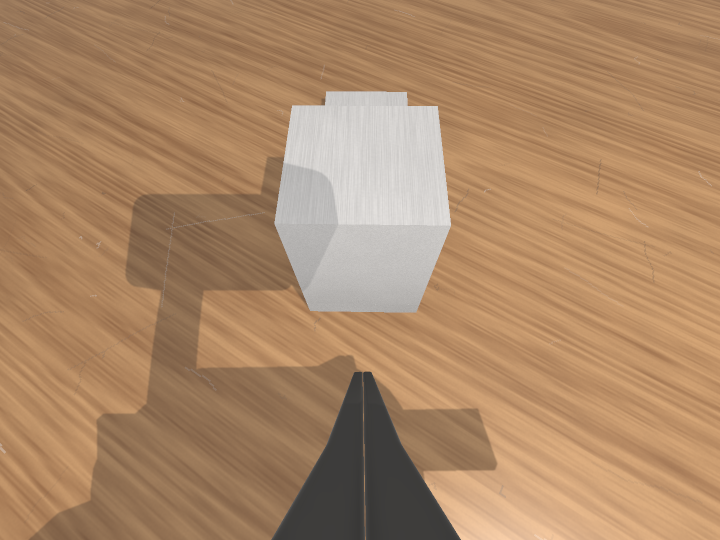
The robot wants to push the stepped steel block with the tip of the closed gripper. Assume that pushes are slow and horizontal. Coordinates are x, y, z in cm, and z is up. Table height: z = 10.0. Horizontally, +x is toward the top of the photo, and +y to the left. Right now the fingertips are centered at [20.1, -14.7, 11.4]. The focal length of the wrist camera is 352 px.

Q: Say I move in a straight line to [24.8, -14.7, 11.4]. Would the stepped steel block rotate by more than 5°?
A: No

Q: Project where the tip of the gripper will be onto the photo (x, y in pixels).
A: [362, 260]

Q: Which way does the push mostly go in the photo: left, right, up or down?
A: up

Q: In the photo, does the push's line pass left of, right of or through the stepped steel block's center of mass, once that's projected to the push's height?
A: Through it
